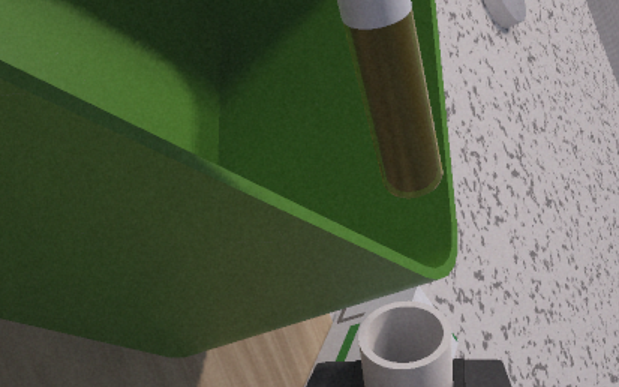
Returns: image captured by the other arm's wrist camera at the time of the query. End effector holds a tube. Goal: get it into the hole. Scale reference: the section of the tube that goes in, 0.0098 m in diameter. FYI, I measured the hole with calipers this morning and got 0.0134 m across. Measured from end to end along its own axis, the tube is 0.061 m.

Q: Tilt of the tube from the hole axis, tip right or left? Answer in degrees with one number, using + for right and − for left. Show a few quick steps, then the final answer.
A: Tip at x=413, y=181
30 mm back along its center line: x=376, y=10
If it were straight, that would be at x=402, y=6
The difference has a component of 26.6 px left
At about 7.24 px/mm, that's 26.6 / 7.24 = 3.7 mm
Its tail end leans asin(3.7 / 30) = 7° that way, so its tip points right
=> +7
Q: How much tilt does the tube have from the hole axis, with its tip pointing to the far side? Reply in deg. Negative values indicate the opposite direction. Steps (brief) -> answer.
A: Tip at x=413, y=181
30 mm back along its center line: x=376, y=10
If it were straight, that would be at x=402, y=6
The difference has a component of 1.4 px to the near side
At about 3.13 px/mm, that's 1.4 / 3.13 = 0.4 mm
Its tail end leans asin(0.4 / 30) = 1° that way, so its tip points to the far side
=> +1
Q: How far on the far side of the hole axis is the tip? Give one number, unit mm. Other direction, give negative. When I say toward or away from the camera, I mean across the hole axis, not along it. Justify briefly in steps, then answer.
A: Tip at x=413, y=181, hole at x=404, y=333
Gap along the axis ≈ 25.9 mm
Pushed straight in, it lands at x=421, y=296
Its miss has a component of 35.6 px to the far side
Scale that way ≈ 4.02 px/mm
Offset = 35.6 / 4.02 = 8.9 mm
=> +8.9
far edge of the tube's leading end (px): x=412, y=165
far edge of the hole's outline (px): x=403, y=306
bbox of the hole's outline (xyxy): [366, 306, 443, 362]
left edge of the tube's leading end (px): x=387, y=185
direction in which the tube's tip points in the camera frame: [0.14, 0.74, 0.65]
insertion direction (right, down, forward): [0.02, 0.77, 0.64]
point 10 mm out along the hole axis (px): x=401, y=291
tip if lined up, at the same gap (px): x=395, y=216
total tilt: 7°
